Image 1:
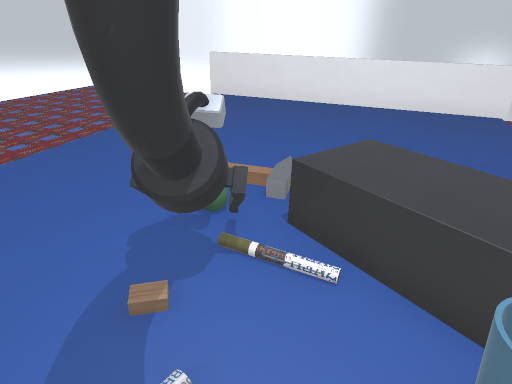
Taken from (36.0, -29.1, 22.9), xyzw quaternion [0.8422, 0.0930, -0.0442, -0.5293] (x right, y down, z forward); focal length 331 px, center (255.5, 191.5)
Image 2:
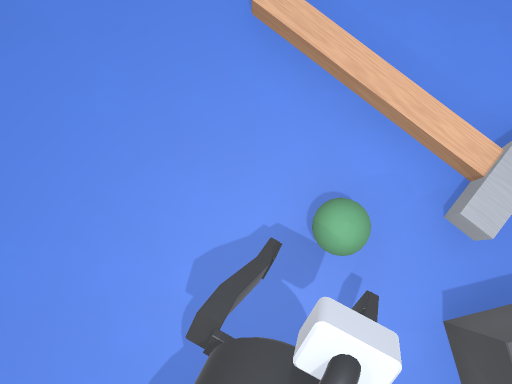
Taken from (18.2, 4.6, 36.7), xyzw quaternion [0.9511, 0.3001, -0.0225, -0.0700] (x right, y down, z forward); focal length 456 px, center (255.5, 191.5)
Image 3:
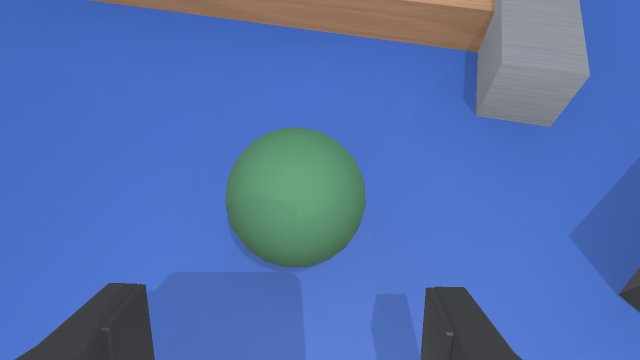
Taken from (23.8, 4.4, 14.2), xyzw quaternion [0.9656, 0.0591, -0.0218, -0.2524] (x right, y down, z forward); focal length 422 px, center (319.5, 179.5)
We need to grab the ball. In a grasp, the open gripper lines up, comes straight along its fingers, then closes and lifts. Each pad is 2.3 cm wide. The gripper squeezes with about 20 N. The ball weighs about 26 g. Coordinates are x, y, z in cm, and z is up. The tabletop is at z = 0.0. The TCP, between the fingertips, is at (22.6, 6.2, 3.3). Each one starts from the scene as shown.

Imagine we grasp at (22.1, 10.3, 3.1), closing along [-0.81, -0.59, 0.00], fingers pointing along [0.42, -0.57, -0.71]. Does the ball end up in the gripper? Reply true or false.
true

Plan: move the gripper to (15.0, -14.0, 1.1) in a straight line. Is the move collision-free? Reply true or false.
false

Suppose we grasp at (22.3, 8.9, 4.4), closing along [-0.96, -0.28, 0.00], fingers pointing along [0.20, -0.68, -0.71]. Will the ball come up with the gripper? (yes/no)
no

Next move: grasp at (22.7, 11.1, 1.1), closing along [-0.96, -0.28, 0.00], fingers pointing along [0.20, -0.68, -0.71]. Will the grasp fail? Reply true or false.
false

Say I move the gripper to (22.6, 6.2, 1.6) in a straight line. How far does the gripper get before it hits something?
All the way

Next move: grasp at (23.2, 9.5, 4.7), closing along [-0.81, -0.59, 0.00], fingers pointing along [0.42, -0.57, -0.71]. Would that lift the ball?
No.

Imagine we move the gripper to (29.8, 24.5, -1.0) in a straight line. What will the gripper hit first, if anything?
The ball

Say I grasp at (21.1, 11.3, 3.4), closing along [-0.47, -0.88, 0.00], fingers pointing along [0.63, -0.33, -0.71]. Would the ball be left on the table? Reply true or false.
true

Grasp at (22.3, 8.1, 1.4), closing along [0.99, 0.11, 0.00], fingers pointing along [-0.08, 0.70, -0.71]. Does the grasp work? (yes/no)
no

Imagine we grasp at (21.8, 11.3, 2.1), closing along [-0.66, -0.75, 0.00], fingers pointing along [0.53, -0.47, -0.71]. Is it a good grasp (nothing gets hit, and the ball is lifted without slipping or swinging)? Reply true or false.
true
